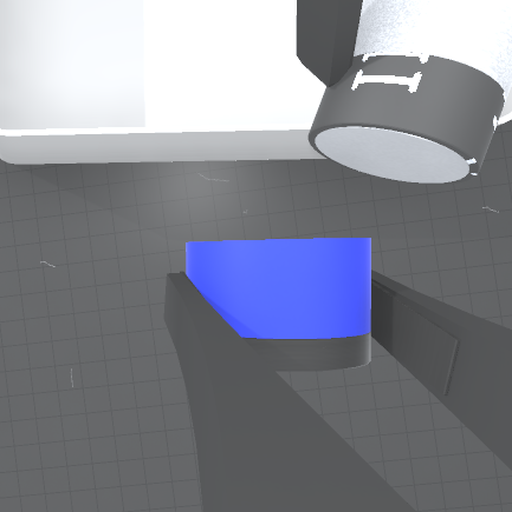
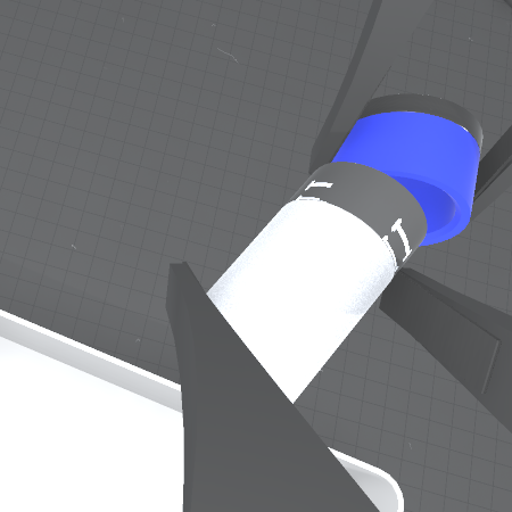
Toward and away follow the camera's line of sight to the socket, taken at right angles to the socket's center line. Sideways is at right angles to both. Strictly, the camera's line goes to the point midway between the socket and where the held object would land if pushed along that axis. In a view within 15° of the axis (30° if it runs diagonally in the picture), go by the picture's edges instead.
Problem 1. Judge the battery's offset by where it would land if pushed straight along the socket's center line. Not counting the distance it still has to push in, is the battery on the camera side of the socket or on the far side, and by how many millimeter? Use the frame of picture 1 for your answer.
On the camera side, 14 mm.
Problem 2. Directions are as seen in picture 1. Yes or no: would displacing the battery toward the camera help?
No
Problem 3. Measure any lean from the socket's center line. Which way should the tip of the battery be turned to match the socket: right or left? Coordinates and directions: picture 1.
Right
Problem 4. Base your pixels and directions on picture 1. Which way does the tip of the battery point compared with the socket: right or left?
Left
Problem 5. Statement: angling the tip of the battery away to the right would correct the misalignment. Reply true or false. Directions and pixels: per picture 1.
true
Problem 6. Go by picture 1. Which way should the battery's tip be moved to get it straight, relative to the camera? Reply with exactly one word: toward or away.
away
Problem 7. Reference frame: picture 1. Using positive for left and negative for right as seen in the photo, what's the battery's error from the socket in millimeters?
-23 mm
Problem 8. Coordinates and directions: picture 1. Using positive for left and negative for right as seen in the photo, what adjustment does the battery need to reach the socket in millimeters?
+23 mm
